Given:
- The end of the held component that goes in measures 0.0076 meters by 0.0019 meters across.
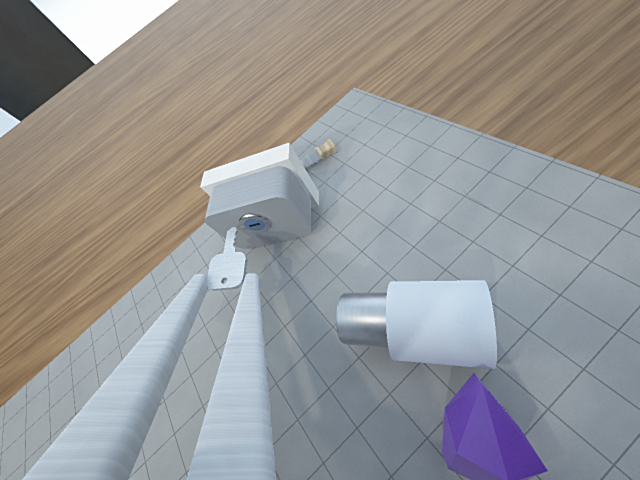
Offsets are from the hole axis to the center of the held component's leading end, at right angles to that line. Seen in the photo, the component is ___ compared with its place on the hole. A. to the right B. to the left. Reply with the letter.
B
